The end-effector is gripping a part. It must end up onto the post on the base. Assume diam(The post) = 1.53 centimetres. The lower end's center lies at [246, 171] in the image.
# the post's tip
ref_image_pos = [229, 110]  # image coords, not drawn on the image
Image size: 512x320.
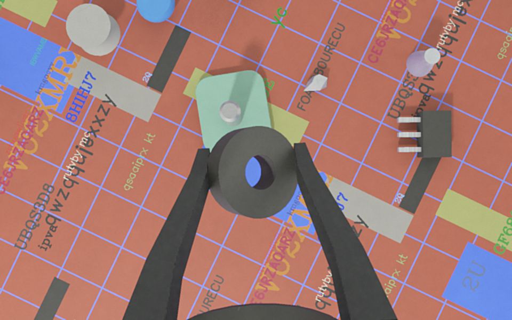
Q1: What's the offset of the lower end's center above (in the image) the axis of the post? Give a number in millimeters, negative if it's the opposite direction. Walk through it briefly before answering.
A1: Lower end at [246, 171], post at [229, 110]
Gap along the axis ≈ 87.8 mm
Pushed straight on, it lands at [250, 168]
Its miss has a component of 57.5 px down in the image
Scale that way ≈ 1.41 px/mm
Offset = 57.5 / 1.41 = 40.8 mm
Final answer: -40.8
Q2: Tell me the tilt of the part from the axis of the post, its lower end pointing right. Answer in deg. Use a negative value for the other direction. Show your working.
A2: Lower end at [246, 171]
10 mm back along its center line: [256, 172]
If it were straight, that would be at [245, 172]
The difference has a component of 10.8 px right
At about 2.15 px/mm, that's 10.8 / 2.15 = 5.0 mm
Its top leans asin(5.0 / 10) = 30° that way, so its lower end points left
Final answer: -30
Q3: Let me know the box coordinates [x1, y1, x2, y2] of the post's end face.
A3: [221, 103, 237, 118]
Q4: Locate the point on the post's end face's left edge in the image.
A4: [221, 110]
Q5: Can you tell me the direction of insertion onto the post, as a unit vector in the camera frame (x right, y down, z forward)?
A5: [0.00, 0.00, 1.00]
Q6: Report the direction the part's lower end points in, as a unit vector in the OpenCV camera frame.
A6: [-0.50, 0.01, 0.87]
